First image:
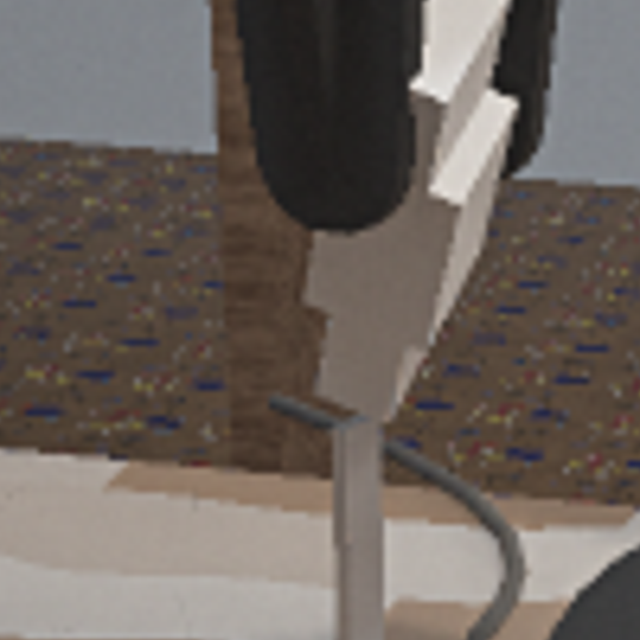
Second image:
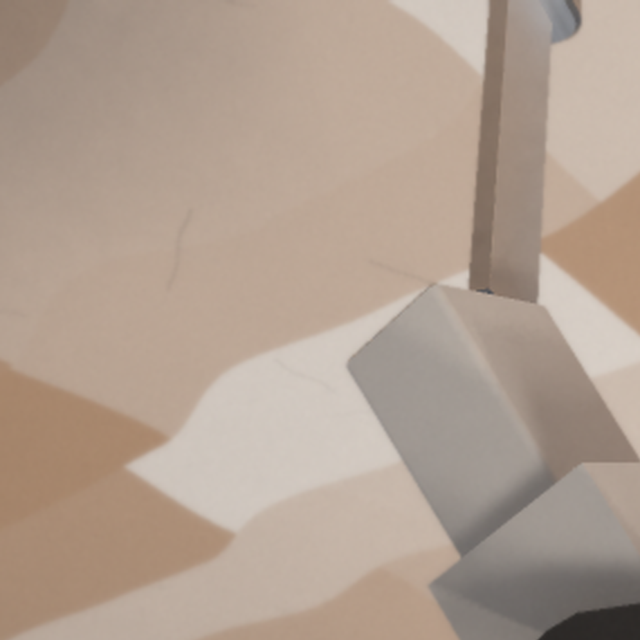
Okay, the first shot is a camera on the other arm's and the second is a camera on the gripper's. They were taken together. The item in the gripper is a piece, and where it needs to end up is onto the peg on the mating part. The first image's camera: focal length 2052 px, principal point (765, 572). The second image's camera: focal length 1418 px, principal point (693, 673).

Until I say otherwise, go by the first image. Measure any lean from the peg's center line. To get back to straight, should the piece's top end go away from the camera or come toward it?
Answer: Away
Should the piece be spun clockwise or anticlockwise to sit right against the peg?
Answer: clockwise
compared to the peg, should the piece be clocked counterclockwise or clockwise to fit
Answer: clockwise
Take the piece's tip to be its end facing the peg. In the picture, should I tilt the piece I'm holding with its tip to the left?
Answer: No
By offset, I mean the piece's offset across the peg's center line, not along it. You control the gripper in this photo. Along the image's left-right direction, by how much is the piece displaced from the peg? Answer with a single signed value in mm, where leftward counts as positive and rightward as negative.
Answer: -2.9 mm
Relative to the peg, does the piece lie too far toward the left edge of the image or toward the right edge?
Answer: It lies too far toward the right edge.
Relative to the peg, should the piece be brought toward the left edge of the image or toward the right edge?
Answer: It should be brought toward the left edge.
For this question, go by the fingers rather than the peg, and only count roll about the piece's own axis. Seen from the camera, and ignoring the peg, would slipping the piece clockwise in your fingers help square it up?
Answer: Yes
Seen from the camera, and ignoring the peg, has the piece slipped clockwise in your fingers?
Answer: No
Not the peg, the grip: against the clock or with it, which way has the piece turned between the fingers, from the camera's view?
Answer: against
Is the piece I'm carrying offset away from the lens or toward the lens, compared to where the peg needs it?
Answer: It's offset away from the lens.
